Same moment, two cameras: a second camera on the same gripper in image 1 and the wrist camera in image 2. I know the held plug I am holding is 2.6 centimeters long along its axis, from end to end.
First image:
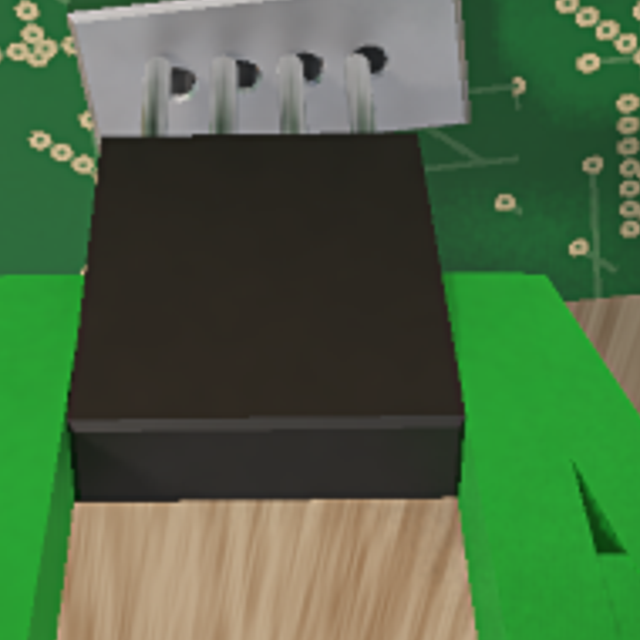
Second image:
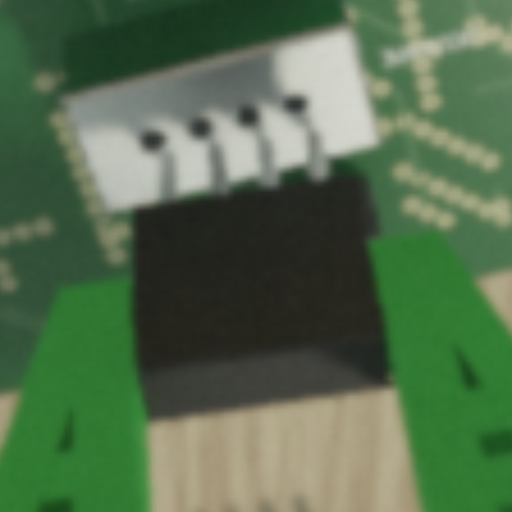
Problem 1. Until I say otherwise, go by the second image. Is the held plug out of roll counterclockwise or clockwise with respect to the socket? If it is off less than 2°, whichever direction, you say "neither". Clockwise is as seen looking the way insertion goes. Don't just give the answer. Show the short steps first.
Across its tip, its midline runs from (158,159) to (321,135)
Matched to the socket, that would run from (161,167) to (320,126)
So it's rolled about 7° clockwise
Answer: Clockwise
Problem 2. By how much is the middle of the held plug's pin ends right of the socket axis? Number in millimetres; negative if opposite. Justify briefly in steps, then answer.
Tip at (240,147), socket at (224,124)
Gap along the axis ≈ 1.2 mm
Pushed straight in, it lands at (239,138)
Its miss has a component of 13.6 px right
Scale that way ≈ 14.04 px/mm
Offset = 13.6 / 14.04 = 1.0 mm
Answer: +1.0
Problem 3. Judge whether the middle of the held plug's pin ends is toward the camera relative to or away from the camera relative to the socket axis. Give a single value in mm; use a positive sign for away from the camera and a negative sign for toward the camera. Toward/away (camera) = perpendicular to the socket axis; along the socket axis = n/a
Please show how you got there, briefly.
The second image: tip at (240,147), socket at (224,124)
The first image: tip at (256,66), socket at (273,73)
Let g be the gap along the axis, d the offset away from the second image's camera, and s the offset to the right in the second image
s ≈ 1.0 mm
In the second image it looks 1.7 mm out along the axis: 0.54 g + 0.84 d - 0.01 s = 1.7
In the first image it looks -0.4 mm out along the axis: 0.59 g - 0.8 d - 0.07 s = -0.4
Solving: g = 1.2 mm, d = 1.3 mm
Answer: +1.3
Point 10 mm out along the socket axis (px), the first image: (278,196)
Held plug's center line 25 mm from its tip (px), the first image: (266,448)
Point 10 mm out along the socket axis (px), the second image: (231,204)
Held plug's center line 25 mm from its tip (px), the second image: (264,373)
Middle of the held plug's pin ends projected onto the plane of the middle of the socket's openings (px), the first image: (256,53)
